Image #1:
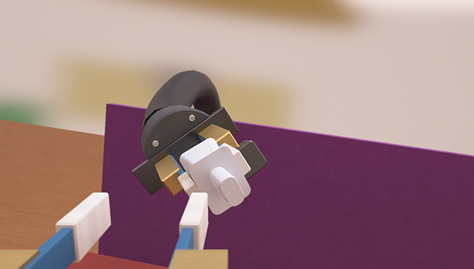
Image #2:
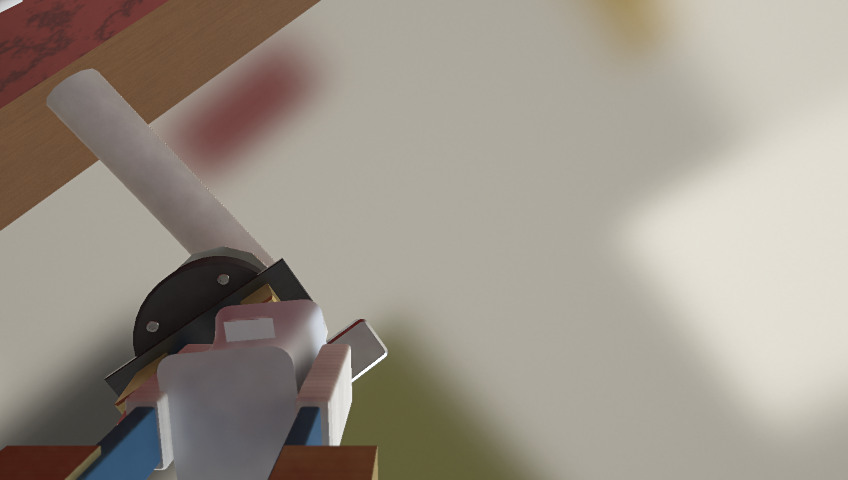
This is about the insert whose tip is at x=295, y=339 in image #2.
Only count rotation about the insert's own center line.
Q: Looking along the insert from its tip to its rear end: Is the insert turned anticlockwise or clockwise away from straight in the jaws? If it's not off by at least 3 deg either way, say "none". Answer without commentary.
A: clockwise
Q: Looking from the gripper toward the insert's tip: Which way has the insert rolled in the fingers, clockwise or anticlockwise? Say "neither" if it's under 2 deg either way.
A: anticlockwise
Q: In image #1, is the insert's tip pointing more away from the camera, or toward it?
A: toward
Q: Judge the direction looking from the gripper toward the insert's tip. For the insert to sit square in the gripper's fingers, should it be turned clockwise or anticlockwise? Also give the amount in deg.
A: clockwise, 5 deg
